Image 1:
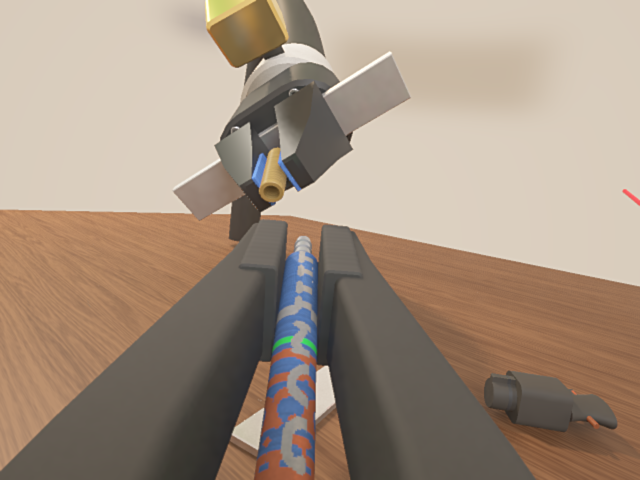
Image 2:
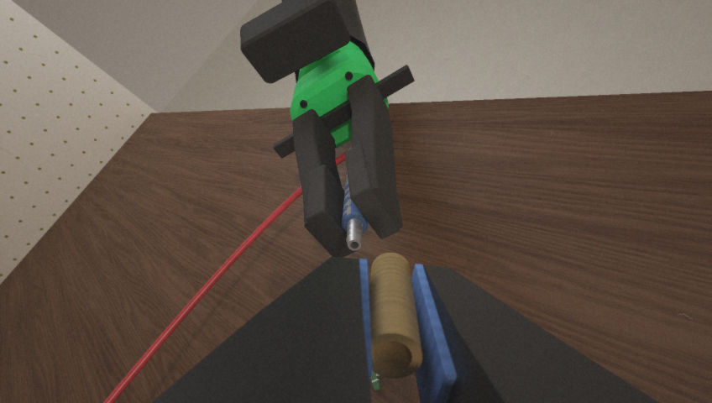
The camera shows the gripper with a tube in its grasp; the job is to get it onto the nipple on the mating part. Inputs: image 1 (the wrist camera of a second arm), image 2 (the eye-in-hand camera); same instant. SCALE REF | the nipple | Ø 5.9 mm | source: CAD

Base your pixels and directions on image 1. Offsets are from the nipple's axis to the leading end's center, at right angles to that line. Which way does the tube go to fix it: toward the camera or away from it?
Away from the camera, 3.6 mm.
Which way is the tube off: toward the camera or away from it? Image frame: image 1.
Toward the camera, 3.6 mm.
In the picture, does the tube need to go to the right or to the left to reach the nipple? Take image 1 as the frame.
It needs to go to the right.
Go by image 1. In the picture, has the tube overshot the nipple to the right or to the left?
It has overshot to the left.
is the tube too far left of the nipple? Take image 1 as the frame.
yes
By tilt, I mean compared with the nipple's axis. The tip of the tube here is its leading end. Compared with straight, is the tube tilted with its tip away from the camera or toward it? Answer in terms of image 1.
It's tilted with its tip away from the camera.
